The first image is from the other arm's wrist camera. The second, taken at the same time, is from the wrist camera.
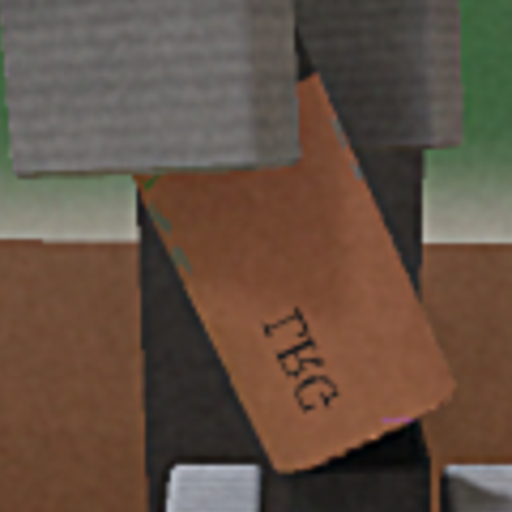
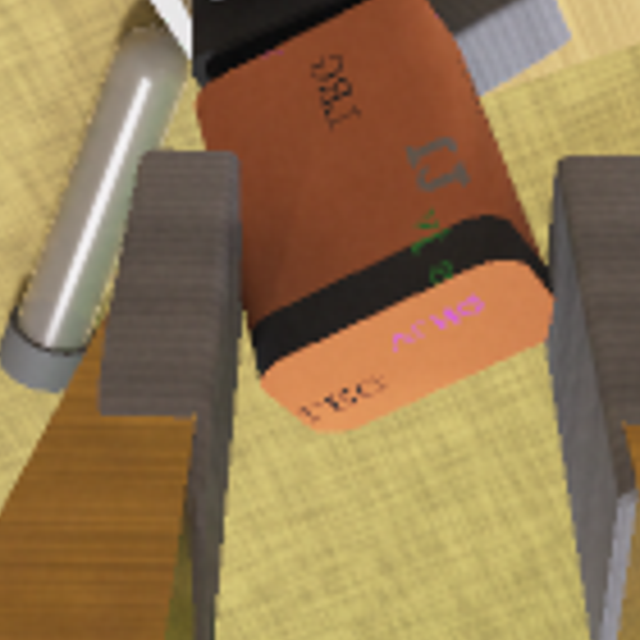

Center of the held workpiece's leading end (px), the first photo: (351, 400)
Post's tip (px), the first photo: (355, 432)
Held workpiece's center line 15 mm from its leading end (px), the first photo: (281, 251)
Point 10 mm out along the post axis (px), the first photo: (356, 326)
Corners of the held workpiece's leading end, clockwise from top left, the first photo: (257, 402), (412, 330), (465, 397), (279, 484)
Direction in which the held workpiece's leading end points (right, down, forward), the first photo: [0.42, 0.87, 0.26]
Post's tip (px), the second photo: (305, 68)
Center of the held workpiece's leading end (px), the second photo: (329, 79)
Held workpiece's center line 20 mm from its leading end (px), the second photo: (377, 232)
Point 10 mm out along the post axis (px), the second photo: (310, 111)
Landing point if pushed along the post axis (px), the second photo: (326, 63)
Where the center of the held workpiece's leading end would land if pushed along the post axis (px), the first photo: (351, 440)
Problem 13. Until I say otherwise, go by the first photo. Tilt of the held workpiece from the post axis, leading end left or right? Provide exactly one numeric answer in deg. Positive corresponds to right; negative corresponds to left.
24.5
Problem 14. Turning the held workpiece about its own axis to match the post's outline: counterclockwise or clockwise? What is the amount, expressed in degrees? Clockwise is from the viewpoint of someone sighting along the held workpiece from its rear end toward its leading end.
5.7° clockwise
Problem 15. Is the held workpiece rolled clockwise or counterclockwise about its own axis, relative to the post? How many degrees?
5.7° counterclockwise
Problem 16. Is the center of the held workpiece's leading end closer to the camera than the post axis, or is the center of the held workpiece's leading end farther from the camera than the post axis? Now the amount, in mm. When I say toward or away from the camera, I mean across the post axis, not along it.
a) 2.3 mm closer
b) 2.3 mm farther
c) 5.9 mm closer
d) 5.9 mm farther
a
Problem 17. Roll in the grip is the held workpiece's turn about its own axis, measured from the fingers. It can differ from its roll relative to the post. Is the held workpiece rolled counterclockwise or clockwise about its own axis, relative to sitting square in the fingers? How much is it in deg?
26.4° counterclockwise
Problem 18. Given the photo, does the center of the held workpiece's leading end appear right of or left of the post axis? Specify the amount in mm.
0.4 mm left
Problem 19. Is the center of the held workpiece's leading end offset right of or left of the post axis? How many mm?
0.4 mm left
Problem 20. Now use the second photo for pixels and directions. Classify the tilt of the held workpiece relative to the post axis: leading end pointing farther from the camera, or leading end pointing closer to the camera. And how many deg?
23.4° closer
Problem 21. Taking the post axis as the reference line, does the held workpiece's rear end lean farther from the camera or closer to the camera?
Farther
